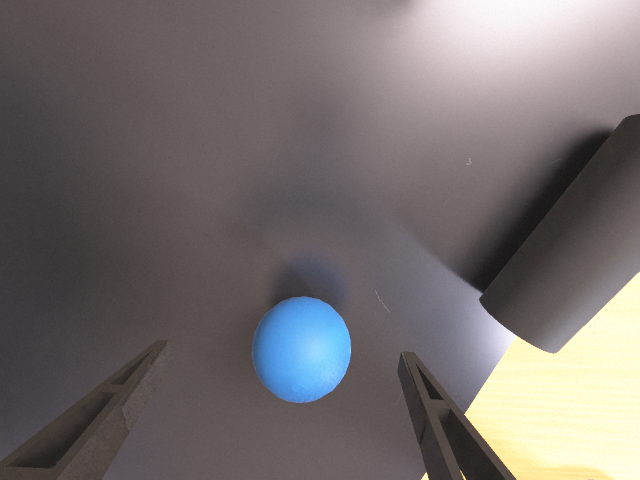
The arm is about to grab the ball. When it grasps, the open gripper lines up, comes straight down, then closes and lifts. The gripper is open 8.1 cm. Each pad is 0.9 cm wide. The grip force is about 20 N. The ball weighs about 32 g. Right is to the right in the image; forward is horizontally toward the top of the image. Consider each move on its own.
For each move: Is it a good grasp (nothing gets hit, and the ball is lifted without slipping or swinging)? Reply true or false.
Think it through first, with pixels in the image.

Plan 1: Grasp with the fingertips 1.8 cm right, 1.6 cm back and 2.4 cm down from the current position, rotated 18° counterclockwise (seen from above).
Open fingertips: (250, 360) and (423, 325)
Their height above the table: 2.8 cm
Way in: clear.
The fingers overlap it by 1.9 cm from their tips.
Width at the pads: 4.5 cm
Once gripped, the pads press on it about 10° from head-on.
Weight: about 32 g
Center of mass: (301, 346), 0.2 cm horizontally from the middle of where it's gripped
The pads can hold that.
Answer: true

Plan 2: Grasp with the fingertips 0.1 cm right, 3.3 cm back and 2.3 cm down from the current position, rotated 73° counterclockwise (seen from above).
Open fingertips: (274, 426) and (325, 306)
Their height above the table: 2.8 cm
Way in: clear.
The fingers overlap it by 1.8 cm from their tips.
Width at the pads: 4.4 cm
Once gripped, the pads press on it about 10° from head-on.
Weight: about 32 g
Center of mass: (301, 346), 0.2 cm horizontally from the middle of where it's gripped
The pads can hold that.
Answer: true

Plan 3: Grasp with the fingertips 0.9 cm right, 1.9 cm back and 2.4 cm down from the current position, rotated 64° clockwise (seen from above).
Open fingertips: (274, 278) and (346, 406)
Their height above the table: 2.8 cm
Way in: clear.
The fingers overlap it by 1.9 cm from their tips.
Width at the pads: 4.4 cm
Once gripped, the pads press on it about 10° from head-on.
Weight: about 32 g
Center of mass: (301, 346), 0.7 cm horizontally from the middle of where it's gripped
The pads can hold that.
Answer: true
